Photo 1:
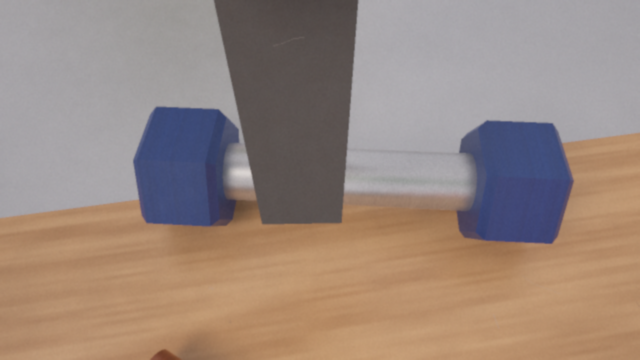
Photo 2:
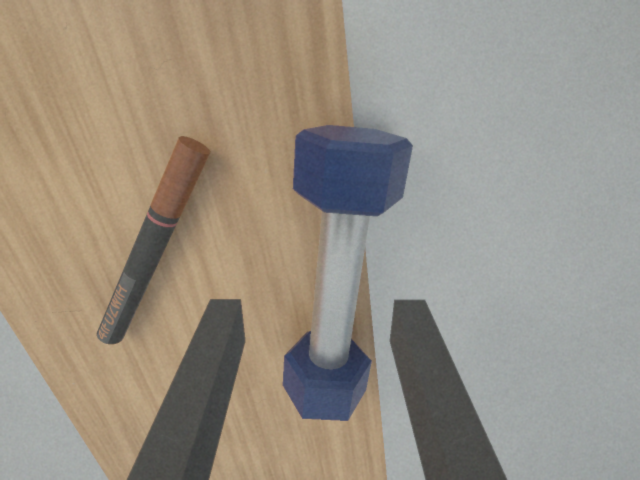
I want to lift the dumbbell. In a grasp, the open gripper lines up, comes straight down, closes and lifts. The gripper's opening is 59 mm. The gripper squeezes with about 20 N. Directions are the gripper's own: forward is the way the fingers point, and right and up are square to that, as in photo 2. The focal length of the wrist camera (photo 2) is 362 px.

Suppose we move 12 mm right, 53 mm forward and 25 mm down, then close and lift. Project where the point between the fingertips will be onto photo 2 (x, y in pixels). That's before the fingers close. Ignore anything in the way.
(339, 295)

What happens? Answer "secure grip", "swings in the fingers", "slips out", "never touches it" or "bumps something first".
secure grip

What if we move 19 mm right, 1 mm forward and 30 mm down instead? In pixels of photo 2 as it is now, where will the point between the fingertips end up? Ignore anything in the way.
(360, 371)

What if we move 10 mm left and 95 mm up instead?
(283, 50)

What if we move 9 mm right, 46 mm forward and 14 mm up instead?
(336, 238)
